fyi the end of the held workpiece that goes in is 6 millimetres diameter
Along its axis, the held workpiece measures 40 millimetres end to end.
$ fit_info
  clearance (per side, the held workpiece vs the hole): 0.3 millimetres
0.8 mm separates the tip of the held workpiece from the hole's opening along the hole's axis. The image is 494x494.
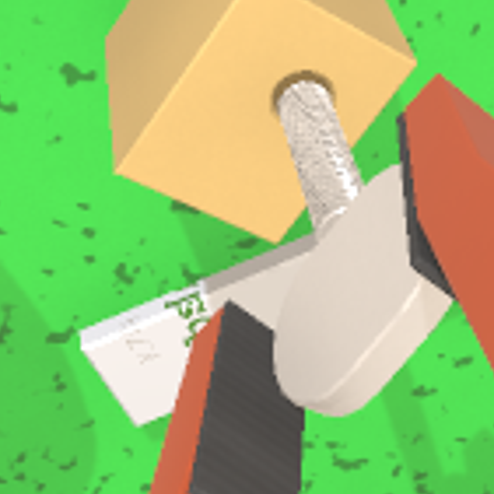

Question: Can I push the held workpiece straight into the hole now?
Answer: Yes. It's lined up and straight, so slide it straight in.
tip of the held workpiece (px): (304, 104)
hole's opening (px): (302, 100)
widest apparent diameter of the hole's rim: 59 px
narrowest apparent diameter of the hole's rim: 50 px
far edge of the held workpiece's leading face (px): (311, 125)
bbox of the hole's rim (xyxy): [273, 74, 331, 125]
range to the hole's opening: 13.1 cm
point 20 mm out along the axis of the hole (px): (338, 205)
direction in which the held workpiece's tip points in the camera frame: [-0.21, -0.53, 0.82]
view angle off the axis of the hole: 32°
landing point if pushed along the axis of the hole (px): (302, 100)
